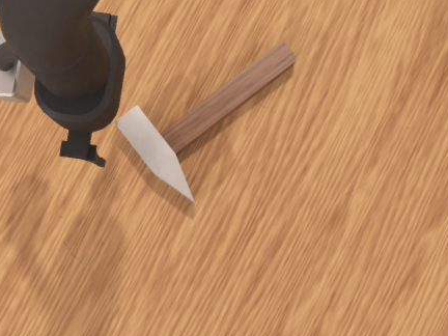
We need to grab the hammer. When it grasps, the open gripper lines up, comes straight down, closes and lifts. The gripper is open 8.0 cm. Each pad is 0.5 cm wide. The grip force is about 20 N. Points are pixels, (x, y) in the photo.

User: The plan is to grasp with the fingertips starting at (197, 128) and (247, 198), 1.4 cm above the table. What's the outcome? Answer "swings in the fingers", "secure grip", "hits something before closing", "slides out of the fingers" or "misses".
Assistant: hits something before closing
